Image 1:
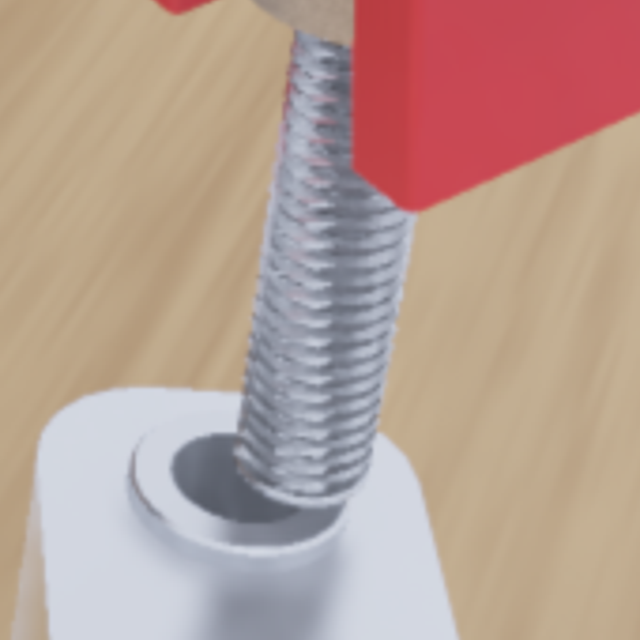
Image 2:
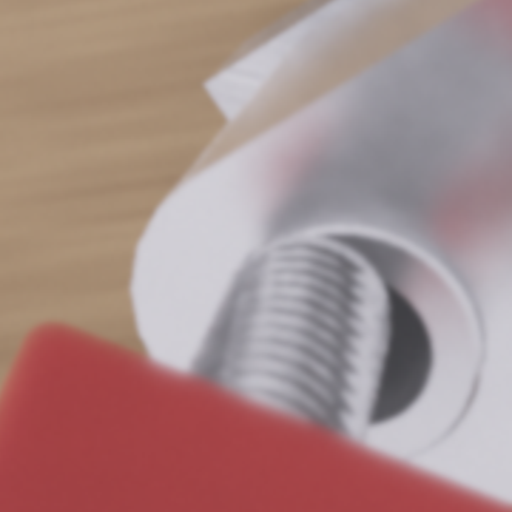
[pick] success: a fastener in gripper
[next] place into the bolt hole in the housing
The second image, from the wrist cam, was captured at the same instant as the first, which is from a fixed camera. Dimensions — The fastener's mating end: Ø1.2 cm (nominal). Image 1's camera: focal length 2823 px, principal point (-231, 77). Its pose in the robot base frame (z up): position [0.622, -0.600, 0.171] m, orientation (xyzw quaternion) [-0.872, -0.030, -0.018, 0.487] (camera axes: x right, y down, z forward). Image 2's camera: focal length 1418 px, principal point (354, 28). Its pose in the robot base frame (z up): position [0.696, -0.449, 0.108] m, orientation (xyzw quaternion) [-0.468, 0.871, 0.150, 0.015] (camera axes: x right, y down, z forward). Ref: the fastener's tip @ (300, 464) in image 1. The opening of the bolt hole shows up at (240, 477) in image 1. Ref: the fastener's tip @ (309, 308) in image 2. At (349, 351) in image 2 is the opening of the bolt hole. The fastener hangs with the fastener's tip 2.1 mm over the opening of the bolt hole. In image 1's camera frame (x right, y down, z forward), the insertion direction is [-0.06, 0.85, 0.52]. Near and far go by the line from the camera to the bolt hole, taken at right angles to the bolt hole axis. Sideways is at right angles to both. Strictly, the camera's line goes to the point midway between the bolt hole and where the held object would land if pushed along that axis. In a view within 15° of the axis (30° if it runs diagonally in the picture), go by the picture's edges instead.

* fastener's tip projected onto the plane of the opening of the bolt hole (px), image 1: (296, 483)
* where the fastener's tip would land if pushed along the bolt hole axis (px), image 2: (314, 295)
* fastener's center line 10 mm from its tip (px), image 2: (284, 379)
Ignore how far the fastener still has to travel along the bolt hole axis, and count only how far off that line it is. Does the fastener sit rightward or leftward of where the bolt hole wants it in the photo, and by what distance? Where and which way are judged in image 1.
Rightward, 4.8 mm
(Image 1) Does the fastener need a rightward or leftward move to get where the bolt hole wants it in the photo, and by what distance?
Leftward, 4.8 mm
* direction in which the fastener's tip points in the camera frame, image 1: [-0.02, 0.84, 0.54]
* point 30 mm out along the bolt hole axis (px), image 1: (295, 192)
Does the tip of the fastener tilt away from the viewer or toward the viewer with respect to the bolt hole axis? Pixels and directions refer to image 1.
away
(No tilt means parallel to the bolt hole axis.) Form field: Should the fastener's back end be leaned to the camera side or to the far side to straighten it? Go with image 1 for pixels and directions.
The back end should be leaned 2° to the far side.
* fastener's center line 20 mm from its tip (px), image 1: (330, 279)
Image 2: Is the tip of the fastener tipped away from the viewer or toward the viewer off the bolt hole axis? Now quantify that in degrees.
0°
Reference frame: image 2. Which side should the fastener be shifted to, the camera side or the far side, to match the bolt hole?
The far side, 3.0 mm.
